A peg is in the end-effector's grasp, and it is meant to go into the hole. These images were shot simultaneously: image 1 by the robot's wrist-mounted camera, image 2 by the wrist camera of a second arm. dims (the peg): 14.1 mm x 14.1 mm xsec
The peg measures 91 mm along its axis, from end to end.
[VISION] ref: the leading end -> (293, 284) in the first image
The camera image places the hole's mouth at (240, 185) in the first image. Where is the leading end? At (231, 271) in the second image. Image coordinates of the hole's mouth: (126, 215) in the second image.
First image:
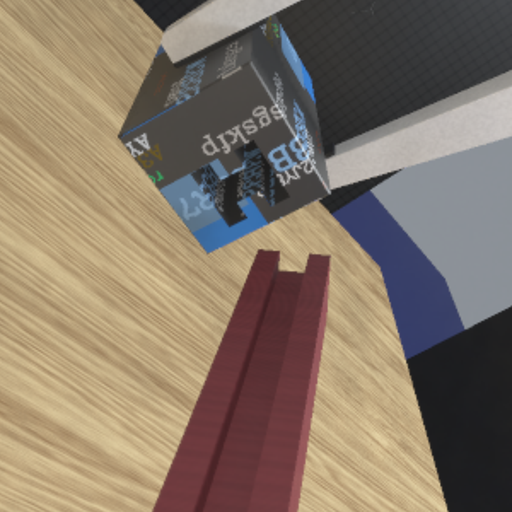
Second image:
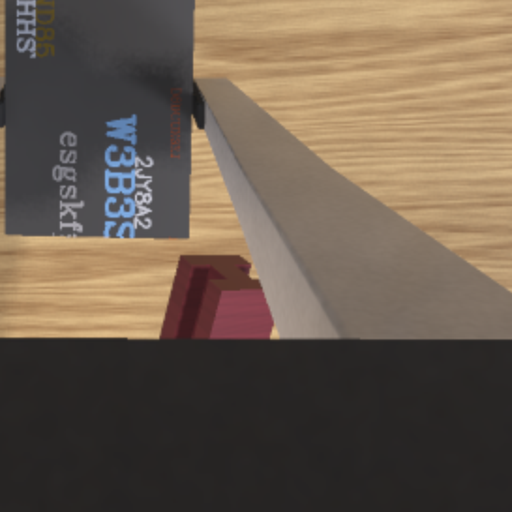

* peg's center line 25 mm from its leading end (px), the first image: (273, 358)
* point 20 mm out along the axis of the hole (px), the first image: (237, 242)
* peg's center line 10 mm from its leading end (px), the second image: (218, 320)
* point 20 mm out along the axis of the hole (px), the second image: (125, 318)
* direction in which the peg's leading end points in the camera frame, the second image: [0.22, -0.96, -0.19]
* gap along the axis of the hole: 10 mm
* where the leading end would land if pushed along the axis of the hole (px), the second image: (232, 218)
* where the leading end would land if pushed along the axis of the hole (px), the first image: (291, 254)
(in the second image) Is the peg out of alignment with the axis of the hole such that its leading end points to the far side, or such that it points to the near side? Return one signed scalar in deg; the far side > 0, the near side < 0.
-4
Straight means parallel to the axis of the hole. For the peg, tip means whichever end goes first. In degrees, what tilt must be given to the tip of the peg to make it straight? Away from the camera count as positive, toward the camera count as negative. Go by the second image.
+4°
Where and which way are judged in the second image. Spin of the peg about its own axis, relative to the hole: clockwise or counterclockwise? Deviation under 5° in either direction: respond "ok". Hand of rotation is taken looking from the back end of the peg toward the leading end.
clockwise
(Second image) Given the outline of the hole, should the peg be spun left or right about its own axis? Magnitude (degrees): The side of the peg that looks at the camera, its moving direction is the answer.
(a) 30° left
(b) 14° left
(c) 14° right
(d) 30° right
a
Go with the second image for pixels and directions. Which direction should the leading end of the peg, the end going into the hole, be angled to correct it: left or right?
left
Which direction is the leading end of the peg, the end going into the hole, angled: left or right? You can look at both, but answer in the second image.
right
